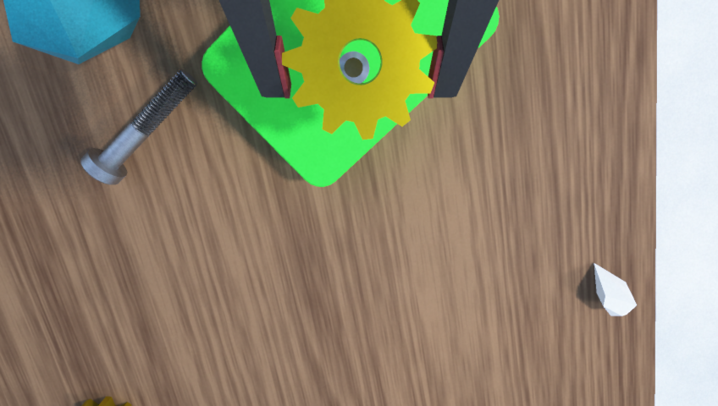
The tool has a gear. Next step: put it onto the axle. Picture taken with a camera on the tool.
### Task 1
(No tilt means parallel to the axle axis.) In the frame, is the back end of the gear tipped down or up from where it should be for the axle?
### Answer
down

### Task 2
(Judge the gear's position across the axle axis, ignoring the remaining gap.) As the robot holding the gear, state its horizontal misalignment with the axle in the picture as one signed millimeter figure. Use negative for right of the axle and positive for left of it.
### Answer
-1.1 mm

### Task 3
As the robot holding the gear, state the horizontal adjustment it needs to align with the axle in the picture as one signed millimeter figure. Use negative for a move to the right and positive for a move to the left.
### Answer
+1.1 mm
